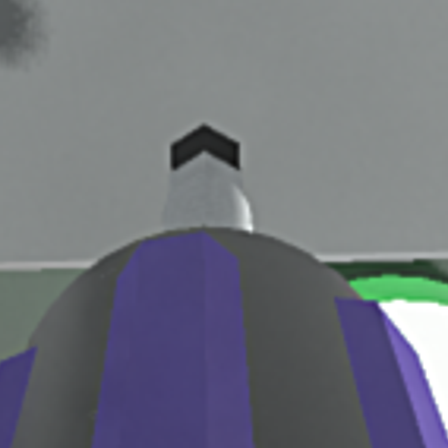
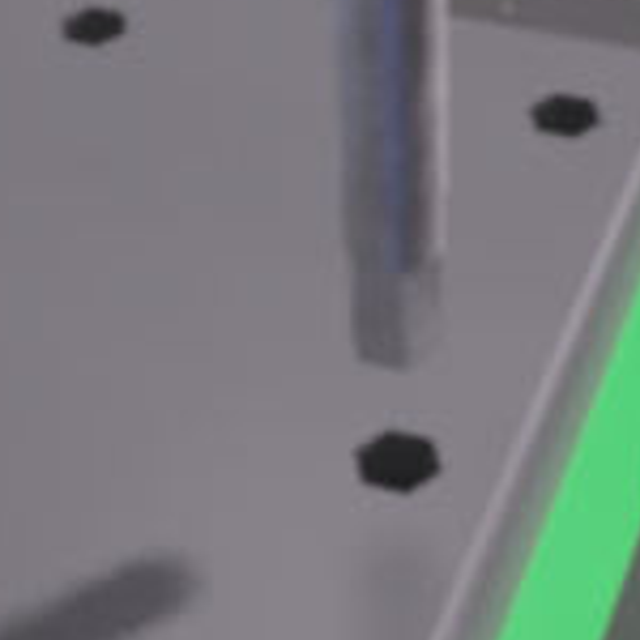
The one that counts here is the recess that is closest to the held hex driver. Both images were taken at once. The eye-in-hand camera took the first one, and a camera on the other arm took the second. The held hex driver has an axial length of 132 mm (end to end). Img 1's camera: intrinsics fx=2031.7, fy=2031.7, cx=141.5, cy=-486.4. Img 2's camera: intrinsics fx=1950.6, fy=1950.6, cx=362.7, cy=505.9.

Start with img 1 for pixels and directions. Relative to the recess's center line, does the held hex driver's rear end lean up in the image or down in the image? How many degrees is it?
0°
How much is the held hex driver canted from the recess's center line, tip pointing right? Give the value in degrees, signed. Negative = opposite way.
0
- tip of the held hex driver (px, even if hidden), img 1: (205, 193)
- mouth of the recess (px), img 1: (205, 164)
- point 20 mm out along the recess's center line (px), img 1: (206, 213)
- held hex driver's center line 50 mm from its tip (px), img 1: (209, 365)
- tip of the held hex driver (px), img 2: (395, 343)
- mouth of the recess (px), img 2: (397, 461)
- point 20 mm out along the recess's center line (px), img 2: (394, 268)
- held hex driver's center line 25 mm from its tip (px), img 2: (390, 62)
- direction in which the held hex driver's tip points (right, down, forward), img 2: [0.02, 0.68, 0.73]
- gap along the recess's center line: 12.7 mm
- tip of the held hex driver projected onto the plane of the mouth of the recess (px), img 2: (397, 461)
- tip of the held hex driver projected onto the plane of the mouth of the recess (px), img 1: (205, 164)
